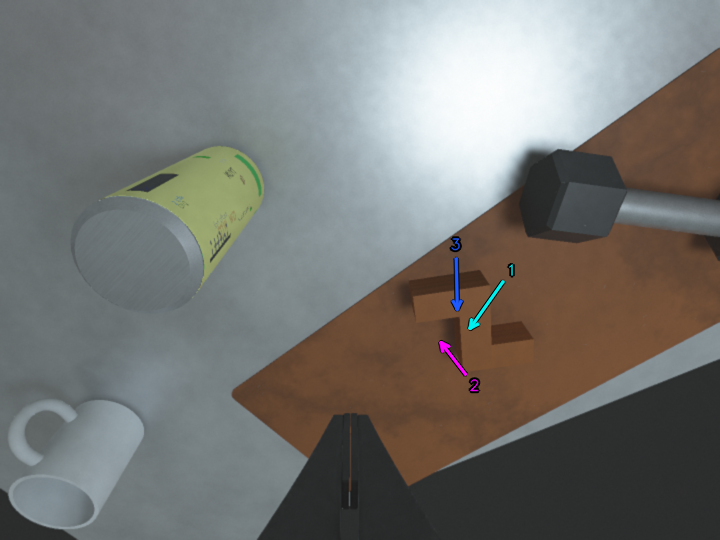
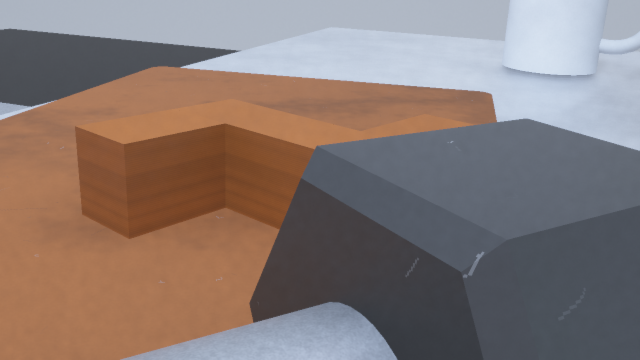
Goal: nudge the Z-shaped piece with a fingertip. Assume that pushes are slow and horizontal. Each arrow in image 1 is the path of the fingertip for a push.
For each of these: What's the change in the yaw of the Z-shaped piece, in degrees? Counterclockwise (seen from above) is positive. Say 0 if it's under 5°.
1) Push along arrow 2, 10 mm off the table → -22
